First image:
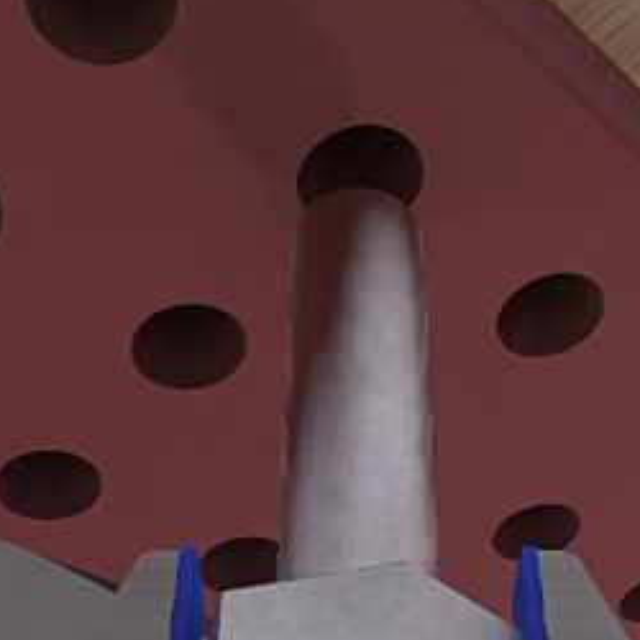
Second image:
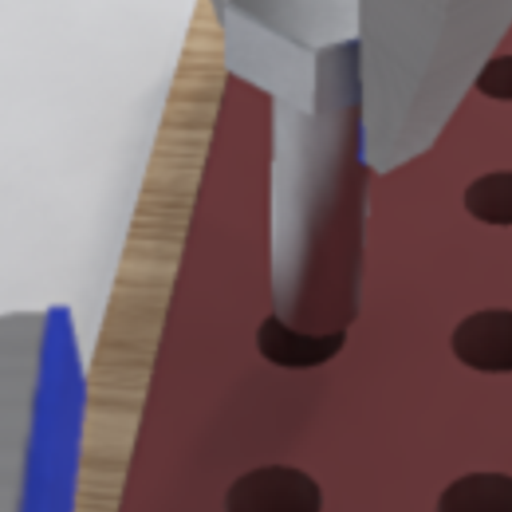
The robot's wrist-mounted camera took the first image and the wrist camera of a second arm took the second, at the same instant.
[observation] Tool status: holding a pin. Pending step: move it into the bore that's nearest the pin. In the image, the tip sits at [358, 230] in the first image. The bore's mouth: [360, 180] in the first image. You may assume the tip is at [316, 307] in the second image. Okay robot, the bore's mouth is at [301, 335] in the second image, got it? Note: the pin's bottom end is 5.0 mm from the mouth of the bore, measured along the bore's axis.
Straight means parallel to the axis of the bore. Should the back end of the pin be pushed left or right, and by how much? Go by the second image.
Left, 5°
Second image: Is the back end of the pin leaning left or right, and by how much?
Right, 5°
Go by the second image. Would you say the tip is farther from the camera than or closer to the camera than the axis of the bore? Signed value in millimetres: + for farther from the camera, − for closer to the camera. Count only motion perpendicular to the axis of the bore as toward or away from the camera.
0.4
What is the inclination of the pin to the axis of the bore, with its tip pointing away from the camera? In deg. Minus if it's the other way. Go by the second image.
9
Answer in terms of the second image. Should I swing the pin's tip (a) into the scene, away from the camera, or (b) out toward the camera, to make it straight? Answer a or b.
b
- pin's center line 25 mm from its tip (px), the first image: [358, 399]
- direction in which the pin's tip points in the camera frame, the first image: [0.00, -0.77, 0.63]
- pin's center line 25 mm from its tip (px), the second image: [320, 194]
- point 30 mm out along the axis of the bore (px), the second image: [283, 181]
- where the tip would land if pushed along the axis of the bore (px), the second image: [318, 332]
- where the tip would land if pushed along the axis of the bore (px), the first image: [350, 201]
